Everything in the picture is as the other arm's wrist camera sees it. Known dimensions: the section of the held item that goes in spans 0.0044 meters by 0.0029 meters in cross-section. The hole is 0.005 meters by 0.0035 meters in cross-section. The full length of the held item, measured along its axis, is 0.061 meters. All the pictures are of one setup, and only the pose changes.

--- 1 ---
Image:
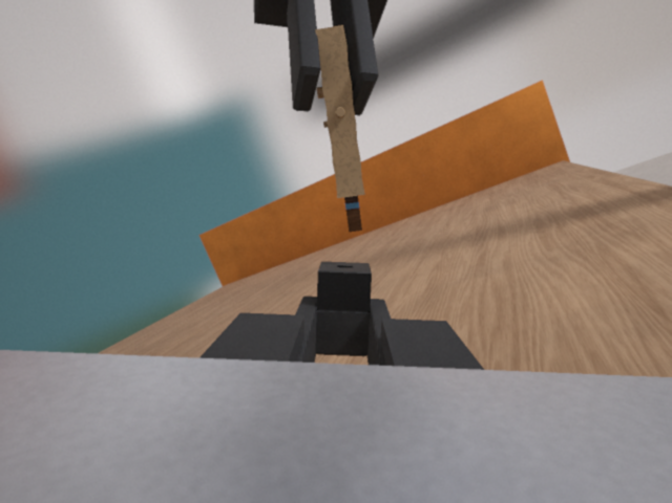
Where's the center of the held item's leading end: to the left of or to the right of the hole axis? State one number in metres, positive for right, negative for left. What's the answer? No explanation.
0.0030
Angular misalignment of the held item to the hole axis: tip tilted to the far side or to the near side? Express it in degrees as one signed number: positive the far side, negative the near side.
3.0
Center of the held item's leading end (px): [355, 230]
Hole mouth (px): [344, 266]
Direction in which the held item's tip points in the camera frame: [0.13, 0.97, 0.21]

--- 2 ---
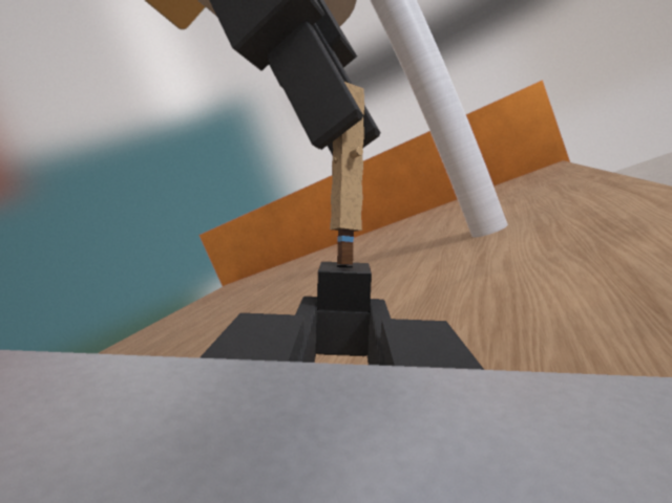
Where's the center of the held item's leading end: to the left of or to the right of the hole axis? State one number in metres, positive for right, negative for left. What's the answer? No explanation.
0.0000
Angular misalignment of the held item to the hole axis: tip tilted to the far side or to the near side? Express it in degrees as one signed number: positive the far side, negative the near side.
-14.7
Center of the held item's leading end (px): [345, 264]
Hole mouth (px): [344, 266]
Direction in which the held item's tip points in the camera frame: [-0.03, 1.00, -0.09]

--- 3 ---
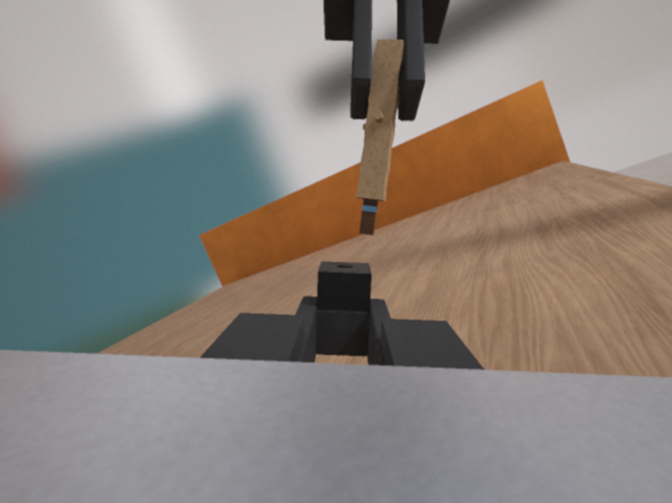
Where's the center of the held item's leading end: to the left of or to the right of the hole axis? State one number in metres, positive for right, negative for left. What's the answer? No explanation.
0.0067
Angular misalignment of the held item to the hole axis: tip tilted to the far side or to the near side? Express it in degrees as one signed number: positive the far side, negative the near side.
-5.6
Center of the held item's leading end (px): [366, 234]
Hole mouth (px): [344, 266]
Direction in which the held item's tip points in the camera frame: [-0.12, 0.99, 0.08]

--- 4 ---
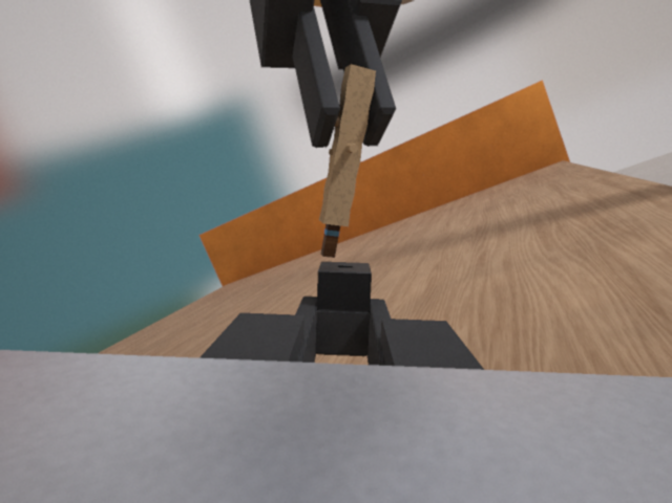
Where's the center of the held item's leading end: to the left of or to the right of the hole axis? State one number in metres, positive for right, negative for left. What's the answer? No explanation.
-0.0060
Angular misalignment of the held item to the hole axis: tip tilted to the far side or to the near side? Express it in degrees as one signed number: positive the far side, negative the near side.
3.0
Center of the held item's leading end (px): [327, 256]
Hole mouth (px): [344, 266]
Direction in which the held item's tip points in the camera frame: [-0.17, 0.96, 0.22]

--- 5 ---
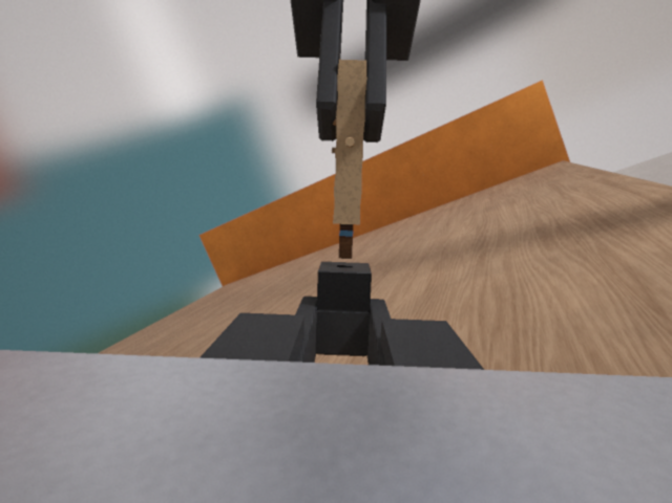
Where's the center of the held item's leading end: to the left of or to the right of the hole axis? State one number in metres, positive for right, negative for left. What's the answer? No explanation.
0.0000
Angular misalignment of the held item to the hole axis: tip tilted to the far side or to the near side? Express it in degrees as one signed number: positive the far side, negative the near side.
0.0
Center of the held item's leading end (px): [345, 257]
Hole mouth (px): [344, 266]
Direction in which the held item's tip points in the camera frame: [-0.04, 0.99, 0.17]

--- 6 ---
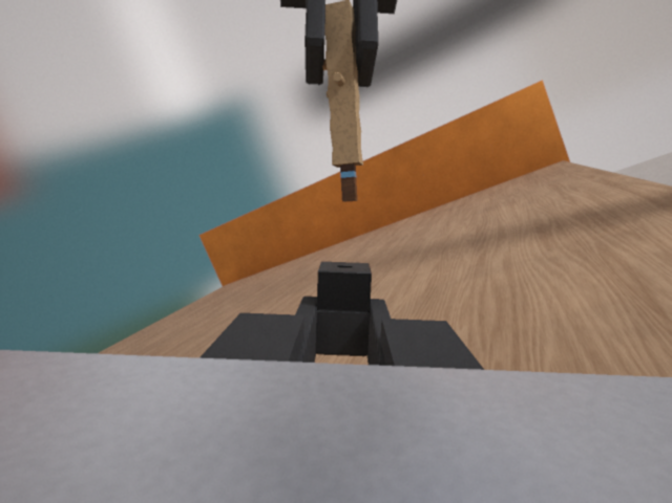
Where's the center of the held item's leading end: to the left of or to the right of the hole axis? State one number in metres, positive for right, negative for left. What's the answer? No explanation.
0.0008
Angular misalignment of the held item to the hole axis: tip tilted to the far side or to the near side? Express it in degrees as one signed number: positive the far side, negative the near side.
-7.2
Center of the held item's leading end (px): [349, 201]
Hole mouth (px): [344, 266]
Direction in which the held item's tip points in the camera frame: [0.06, 1.00, 0.04]

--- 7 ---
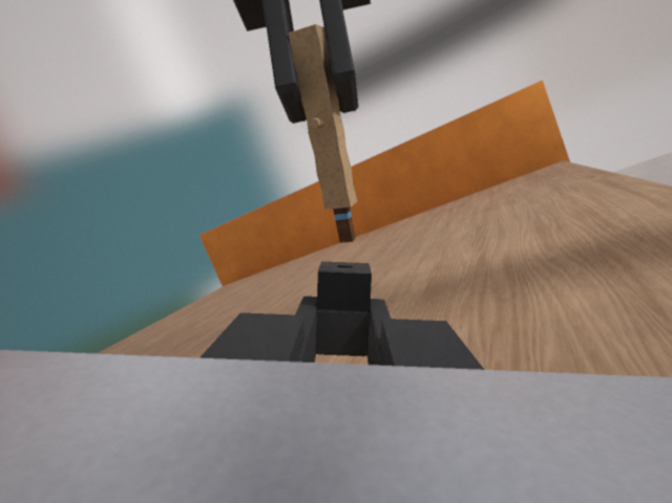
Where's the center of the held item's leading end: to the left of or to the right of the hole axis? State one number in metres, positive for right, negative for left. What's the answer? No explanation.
0.0006
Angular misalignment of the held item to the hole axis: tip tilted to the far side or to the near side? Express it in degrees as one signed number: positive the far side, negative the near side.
8.1
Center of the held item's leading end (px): [347, 241]
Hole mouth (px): [344, 266]
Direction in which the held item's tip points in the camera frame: [0.19, 0.94, 0.30]

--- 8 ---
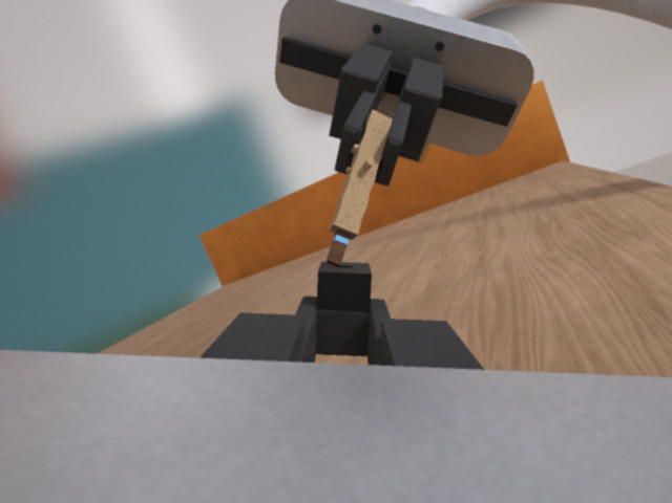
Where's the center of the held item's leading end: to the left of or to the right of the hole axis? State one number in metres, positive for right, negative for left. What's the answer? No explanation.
-0.0039
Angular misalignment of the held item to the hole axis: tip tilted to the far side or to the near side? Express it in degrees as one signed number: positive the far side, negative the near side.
-31.5
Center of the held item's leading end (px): [333, 263]
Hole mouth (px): [344, 266]
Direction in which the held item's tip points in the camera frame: [-0.28, 0.89, -0.36]
